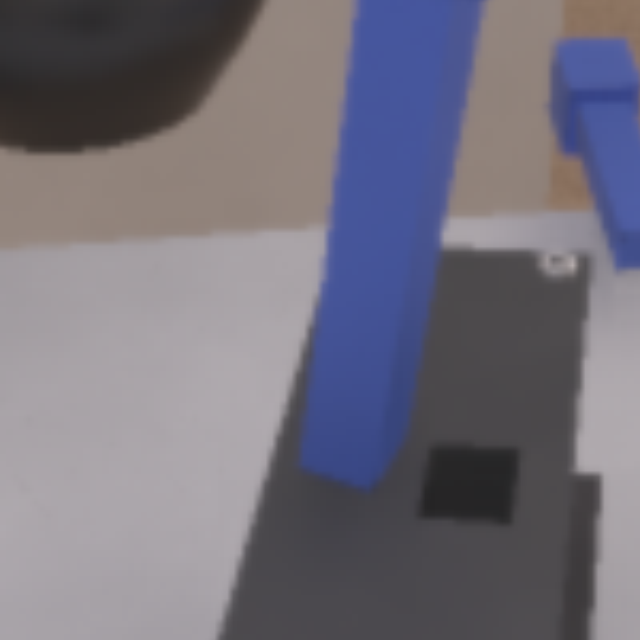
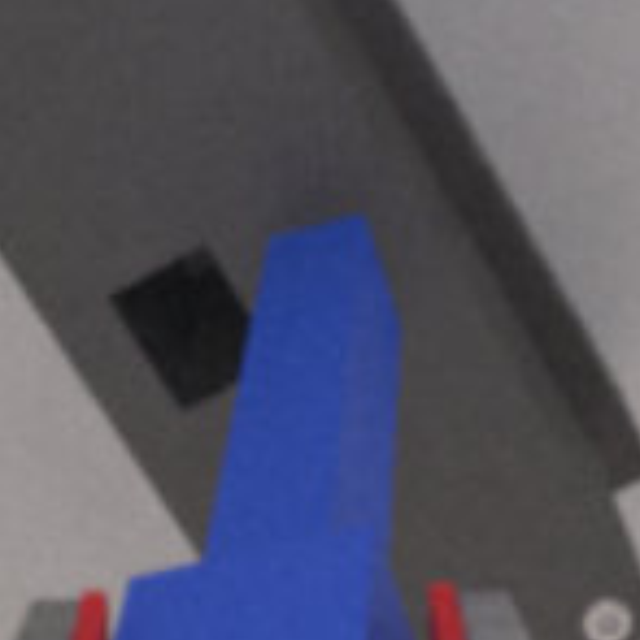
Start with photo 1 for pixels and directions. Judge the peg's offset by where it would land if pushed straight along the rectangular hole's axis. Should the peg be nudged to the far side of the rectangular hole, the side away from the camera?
No
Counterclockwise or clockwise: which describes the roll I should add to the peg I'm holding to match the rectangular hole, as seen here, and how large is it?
Counterclockwise, 12°.
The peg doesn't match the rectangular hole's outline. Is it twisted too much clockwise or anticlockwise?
clockwise
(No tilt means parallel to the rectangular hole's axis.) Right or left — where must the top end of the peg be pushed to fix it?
It must be pushed to the left.
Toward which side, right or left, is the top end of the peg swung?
right
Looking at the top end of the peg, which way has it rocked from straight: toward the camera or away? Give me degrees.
Away from the camera, 2°
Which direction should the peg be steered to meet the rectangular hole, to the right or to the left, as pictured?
It should be steered to the right.
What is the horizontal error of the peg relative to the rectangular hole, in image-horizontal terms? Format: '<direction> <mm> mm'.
left 16 mm
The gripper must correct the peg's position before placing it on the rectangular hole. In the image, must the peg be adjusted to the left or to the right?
To the right
